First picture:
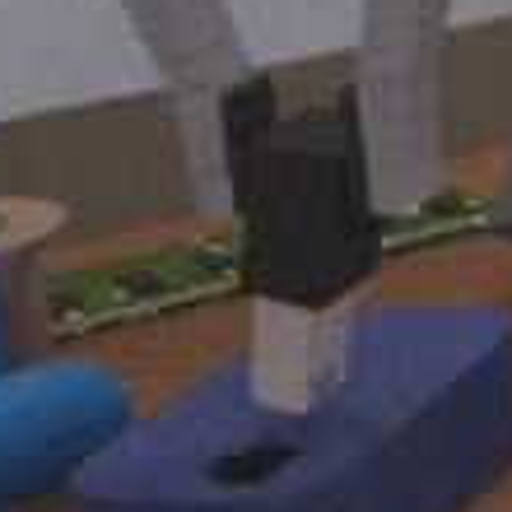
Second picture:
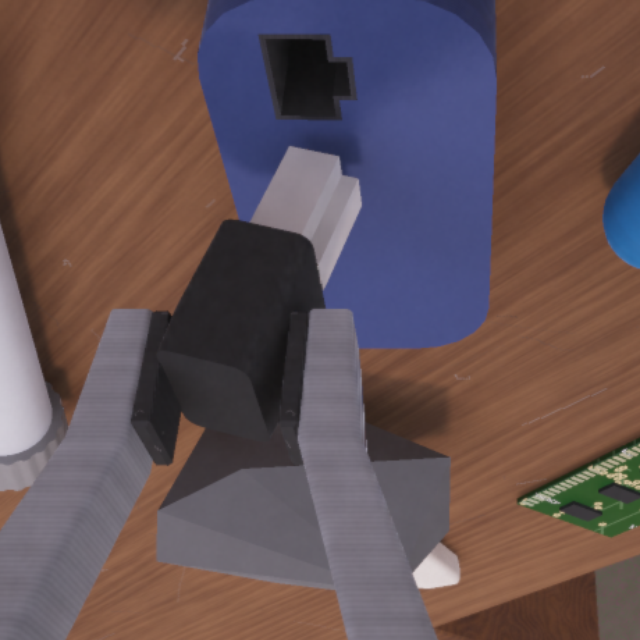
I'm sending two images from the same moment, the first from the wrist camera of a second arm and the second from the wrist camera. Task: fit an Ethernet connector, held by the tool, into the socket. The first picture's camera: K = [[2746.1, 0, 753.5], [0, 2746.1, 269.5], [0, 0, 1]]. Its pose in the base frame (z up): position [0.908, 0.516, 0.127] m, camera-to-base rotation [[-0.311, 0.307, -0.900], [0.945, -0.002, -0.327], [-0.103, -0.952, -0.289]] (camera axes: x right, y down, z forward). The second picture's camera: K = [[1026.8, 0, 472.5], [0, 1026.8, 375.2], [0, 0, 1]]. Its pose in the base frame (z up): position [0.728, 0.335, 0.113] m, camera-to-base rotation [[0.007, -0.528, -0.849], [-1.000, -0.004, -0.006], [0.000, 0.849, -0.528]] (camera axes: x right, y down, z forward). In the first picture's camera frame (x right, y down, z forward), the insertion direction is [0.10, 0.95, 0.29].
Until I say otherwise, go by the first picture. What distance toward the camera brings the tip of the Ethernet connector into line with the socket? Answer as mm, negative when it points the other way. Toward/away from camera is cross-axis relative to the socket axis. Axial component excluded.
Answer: 12.3
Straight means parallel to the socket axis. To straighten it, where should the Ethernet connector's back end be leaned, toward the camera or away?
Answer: It should be leaned away from the camera.
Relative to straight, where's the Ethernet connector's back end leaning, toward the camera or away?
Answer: It's leaning toward the camera.
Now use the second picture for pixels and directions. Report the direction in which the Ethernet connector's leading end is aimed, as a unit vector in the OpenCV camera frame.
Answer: [0.27, -0.81, 0.52]
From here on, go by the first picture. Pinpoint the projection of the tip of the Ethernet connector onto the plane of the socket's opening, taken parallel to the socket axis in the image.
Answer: (303, 422)
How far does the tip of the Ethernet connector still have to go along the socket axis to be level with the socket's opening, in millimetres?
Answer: 4.0 mm
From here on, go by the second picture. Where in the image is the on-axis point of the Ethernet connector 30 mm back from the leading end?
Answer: (229, 368)
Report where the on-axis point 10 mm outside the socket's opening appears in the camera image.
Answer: (294, 139)
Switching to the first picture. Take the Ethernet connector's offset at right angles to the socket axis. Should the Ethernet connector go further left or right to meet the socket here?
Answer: left
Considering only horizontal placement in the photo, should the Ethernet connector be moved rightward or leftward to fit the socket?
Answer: It should be moved leftward.
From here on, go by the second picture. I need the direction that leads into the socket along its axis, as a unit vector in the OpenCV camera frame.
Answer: [0.00, -0.85, 0.53]
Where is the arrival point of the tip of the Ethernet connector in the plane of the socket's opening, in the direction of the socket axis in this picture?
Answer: (323, 159)
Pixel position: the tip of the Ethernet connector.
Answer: (320, 182)
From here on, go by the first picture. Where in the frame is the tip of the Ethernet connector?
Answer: (298, 392)
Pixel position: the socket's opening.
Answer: (256, 464)
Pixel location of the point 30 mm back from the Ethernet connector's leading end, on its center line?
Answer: (320, 164)
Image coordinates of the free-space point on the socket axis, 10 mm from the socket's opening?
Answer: (243, 384)
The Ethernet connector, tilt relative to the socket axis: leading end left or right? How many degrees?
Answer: Left, 13°
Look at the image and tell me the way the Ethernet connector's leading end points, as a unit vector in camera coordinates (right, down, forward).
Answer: [-0.15, 0.91, 0.38]
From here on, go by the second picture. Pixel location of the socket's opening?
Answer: (302, 78)
